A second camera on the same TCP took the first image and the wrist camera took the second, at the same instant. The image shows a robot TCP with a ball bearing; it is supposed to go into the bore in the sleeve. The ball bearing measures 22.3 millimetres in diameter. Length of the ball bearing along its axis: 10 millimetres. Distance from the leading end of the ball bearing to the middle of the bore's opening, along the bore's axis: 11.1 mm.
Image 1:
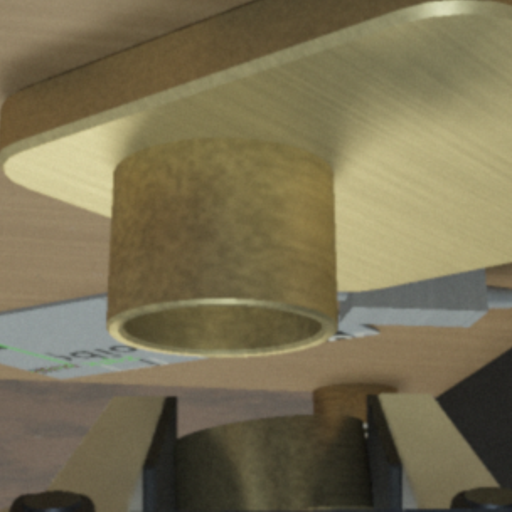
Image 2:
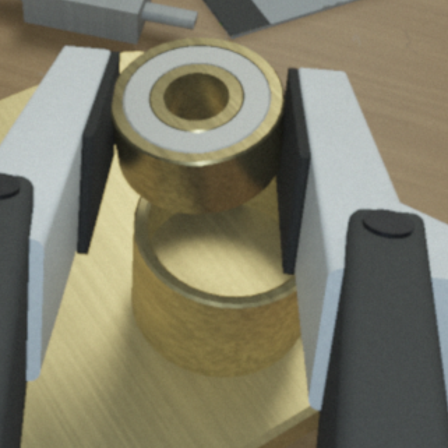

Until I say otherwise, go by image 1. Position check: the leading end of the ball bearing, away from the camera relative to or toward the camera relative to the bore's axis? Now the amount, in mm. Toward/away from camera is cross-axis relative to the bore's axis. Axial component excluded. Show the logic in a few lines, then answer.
Image 1: leading end at (267, 435), bore at (222, 332)
Image 2: leading end at (199, 147), bore at (230, 223)
Let g be the gap along the axis, d the offset away from image 1's camera, and s the offset to the right in image 1
s ≈ 5.3 mm
In image 1 it looks 11.6 mm out along the axis: 0.97 g + 0.23 d = 11.6
In image 2 it looks 9.4 mm out along the axis: 0.6 g + 0.8 d - 0.04 s = 9.4
Solving: g = 11.1 mm, d = 3.7 mm
=> 3.7 mm away
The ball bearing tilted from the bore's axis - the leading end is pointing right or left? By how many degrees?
6° left
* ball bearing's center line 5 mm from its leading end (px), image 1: (272, 479)
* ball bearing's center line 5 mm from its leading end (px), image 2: (198, 122)
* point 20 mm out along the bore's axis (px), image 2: (243, 127)
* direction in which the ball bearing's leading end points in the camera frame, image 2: [0.06, 0.67, 0.74]
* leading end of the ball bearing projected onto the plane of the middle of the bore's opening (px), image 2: (194, 198)
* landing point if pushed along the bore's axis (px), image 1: (267, 339)
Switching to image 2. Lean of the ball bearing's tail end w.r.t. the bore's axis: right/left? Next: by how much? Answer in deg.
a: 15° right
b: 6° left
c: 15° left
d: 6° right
b
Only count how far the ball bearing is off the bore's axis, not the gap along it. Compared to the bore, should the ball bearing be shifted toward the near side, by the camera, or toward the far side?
Toward the near side, 3.5 mm.
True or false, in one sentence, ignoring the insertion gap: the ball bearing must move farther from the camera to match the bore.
False, it must not move farther from the camera.
